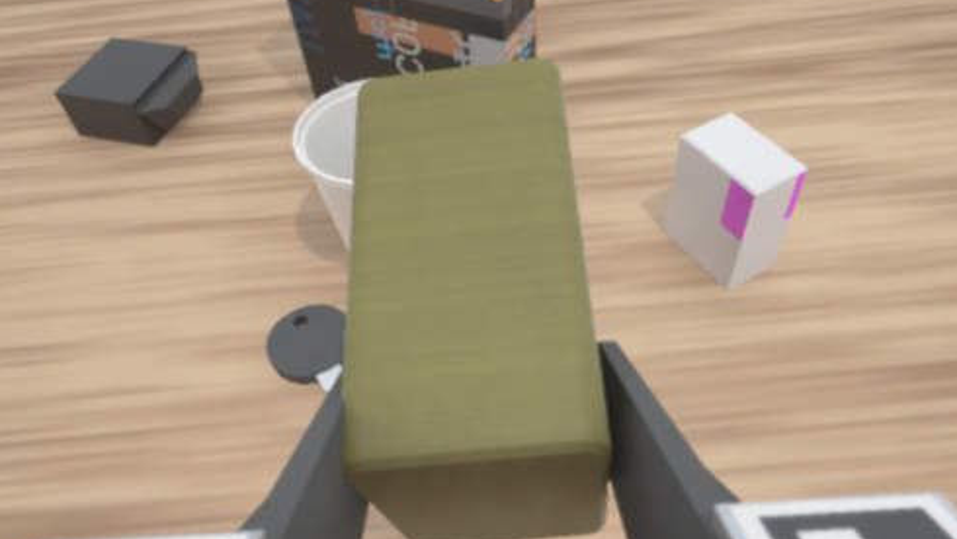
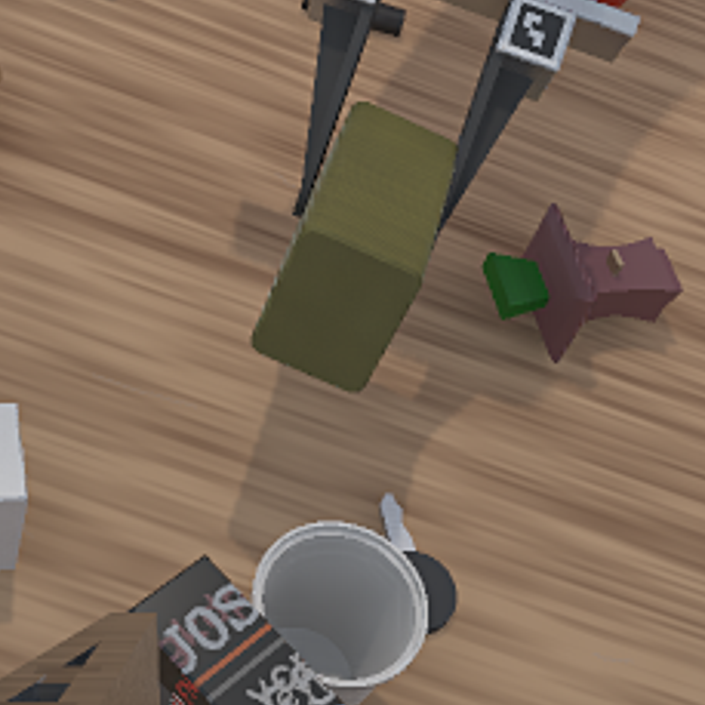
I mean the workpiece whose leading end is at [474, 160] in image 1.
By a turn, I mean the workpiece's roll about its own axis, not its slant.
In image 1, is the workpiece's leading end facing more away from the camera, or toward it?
Away

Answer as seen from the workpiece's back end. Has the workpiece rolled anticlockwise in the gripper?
Yes

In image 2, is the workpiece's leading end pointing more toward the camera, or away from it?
Toward
